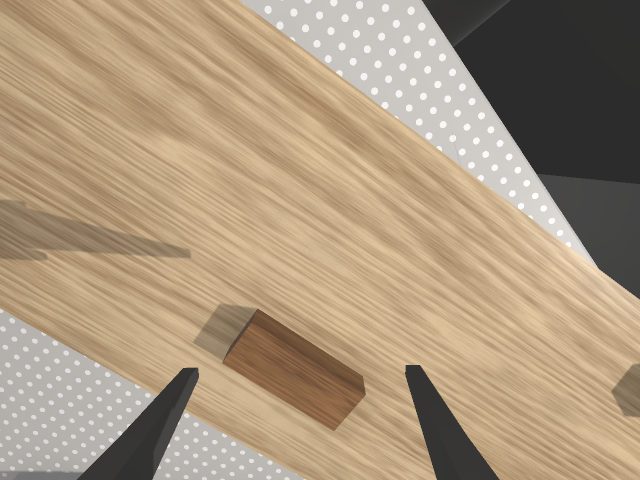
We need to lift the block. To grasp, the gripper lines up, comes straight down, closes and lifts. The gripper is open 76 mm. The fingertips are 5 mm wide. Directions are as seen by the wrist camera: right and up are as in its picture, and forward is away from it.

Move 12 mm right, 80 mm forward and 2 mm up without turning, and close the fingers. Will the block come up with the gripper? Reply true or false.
false

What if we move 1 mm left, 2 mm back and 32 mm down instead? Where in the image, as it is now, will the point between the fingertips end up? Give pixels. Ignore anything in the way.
[298, 463]

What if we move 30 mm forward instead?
[304, 345]

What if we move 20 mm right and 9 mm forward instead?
[353, 362]

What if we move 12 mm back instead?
[299, 384]
